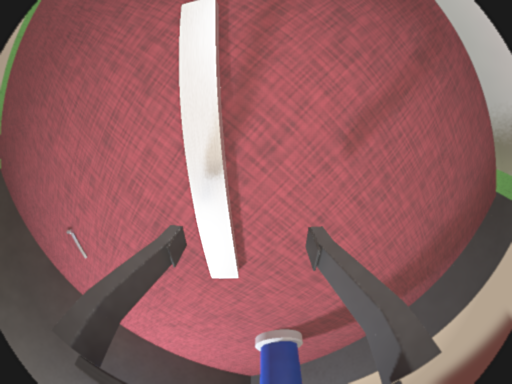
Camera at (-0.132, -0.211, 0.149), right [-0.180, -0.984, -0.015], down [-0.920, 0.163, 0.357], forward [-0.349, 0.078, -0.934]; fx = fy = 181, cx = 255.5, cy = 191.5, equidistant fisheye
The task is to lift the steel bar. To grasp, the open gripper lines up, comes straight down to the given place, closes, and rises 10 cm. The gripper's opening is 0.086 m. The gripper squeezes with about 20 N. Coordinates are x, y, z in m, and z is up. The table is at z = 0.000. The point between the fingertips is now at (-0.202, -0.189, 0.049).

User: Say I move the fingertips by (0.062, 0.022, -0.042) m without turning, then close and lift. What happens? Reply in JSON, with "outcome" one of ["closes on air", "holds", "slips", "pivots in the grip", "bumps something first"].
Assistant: {"outcome": "holds"}

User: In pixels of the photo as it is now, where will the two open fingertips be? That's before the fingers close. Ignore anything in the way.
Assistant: (160, 149) and (259, 144)

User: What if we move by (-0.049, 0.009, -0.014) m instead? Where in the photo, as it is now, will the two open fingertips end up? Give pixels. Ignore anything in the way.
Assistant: (201, 270) and (294, 272)

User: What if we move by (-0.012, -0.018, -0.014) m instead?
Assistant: (216, 236) and (324, 235)

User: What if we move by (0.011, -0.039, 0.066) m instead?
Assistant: (210, 305) and (416, 278)

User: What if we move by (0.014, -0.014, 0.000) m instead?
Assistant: (195, 216) and (325, 216)

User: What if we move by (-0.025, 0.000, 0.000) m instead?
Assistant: (196, 261) and (307, 262)

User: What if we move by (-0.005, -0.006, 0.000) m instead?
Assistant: (194, 240) and (315, 240)

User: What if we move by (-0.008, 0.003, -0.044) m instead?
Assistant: (201, 216) and (292, 216)
